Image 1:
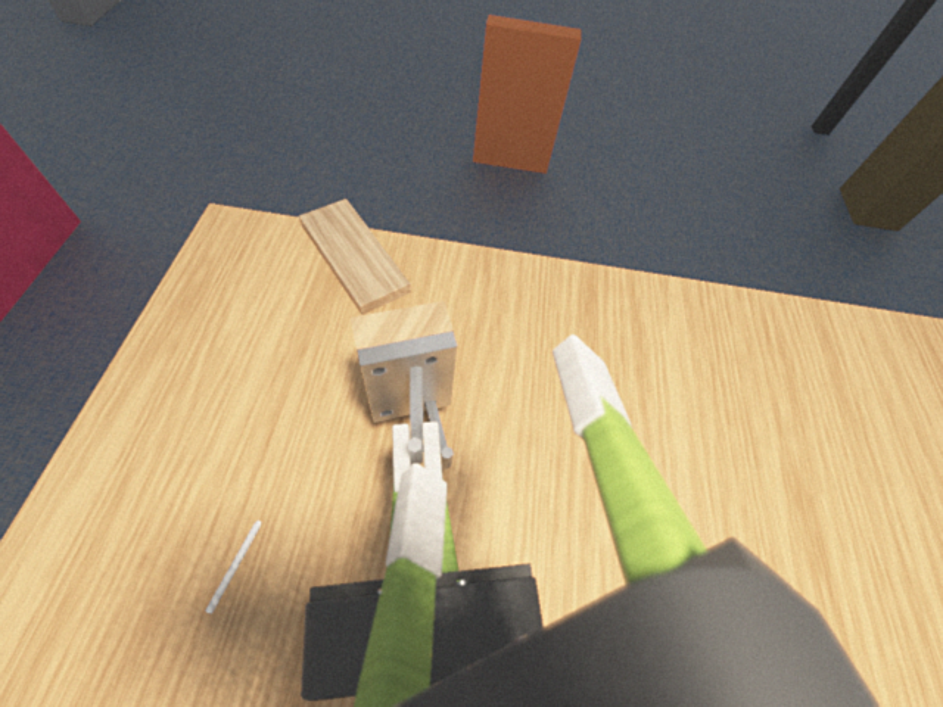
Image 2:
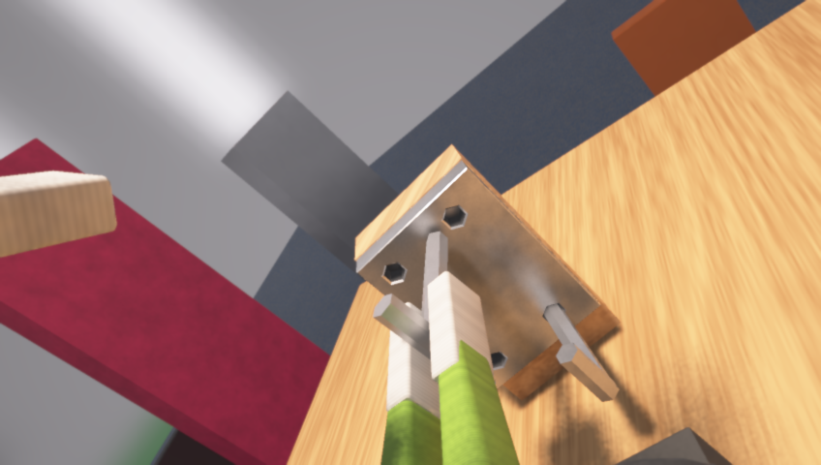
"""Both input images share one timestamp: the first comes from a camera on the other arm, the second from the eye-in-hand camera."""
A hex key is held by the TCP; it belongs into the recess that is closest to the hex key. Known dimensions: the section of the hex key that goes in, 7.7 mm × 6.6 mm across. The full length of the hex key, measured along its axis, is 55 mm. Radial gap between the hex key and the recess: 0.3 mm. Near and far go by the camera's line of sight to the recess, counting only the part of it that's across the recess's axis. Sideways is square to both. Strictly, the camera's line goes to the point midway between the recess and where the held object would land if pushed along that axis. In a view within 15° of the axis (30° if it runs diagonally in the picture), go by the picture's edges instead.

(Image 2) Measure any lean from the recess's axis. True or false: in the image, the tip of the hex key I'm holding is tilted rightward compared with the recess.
True
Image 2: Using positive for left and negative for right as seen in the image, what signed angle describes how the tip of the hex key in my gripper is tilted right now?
-11°
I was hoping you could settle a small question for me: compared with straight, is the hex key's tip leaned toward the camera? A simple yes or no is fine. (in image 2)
Yes
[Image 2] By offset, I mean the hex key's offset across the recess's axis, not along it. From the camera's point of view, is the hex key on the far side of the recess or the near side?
The far side
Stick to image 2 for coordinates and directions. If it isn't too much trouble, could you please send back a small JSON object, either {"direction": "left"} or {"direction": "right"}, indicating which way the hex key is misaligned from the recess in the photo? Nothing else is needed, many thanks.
{"direction": "left"}
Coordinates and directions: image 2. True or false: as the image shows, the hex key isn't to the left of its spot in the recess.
False
